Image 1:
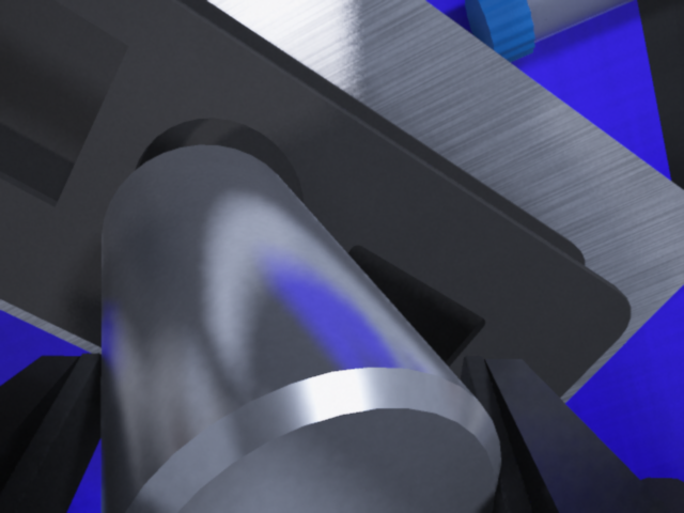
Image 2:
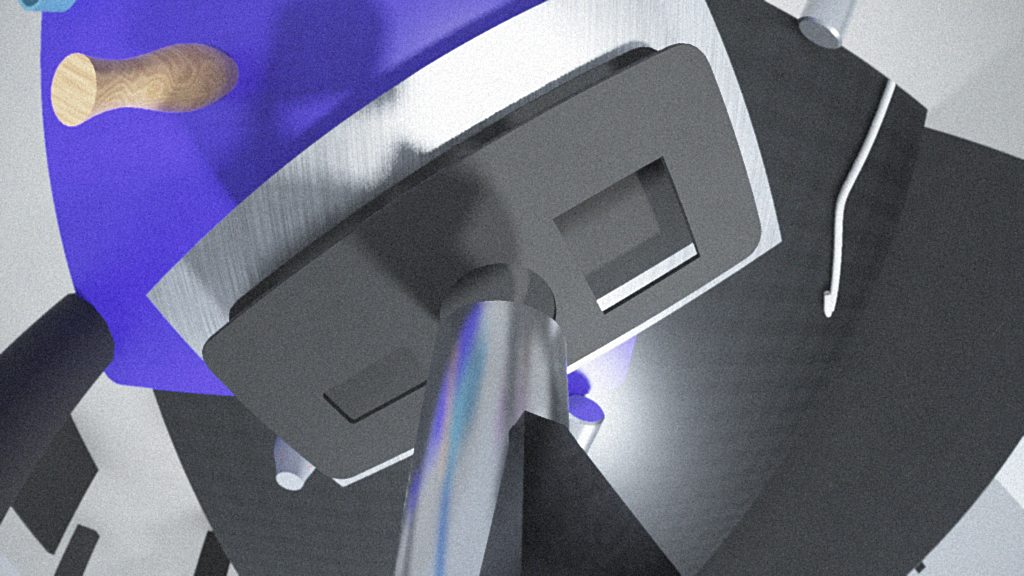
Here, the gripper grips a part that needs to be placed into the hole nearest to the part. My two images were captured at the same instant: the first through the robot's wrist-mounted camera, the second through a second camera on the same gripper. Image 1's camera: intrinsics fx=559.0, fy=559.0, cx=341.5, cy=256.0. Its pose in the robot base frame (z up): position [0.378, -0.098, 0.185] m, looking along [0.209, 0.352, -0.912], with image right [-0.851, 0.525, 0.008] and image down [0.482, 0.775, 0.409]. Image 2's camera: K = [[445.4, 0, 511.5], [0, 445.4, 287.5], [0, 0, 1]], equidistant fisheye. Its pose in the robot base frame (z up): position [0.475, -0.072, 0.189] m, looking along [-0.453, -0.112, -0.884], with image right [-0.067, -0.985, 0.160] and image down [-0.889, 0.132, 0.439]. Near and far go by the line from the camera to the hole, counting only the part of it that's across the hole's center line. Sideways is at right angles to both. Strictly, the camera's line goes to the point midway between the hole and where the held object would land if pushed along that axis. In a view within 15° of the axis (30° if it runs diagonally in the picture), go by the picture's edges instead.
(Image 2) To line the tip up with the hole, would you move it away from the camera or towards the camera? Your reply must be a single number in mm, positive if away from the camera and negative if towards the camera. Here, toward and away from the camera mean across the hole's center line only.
0.8

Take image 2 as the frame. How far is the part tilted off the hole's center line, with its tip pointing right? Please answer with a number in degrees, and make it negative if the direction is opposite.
15

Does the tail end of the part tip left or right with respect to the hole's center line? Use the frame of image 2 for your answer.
left

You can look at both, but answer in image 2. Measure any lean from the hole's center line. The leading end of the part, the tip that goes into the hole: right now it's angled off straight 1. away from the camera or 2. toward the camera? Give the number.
2

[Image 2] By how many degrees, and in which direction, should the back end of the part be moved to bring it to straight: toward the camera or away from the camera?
15°, toward the camera
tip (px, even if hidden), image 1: [204, 235]
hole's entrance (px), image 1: [218, 205]
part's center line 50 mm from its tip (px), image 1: [289, 448]
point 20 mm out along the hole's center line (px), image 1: [192, 247]
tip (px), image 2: [501, 340]
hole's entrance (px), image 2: [499, 317]
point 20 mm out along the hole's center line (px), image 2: [510, 360]
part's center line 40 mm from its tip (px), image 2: [488, 498]
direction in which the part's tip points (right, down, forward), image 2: [0.05, -0.69, 0.73]
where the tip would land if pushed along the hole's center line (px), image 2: [494, 316]
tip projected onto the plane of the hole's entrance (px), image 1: [218, 211]
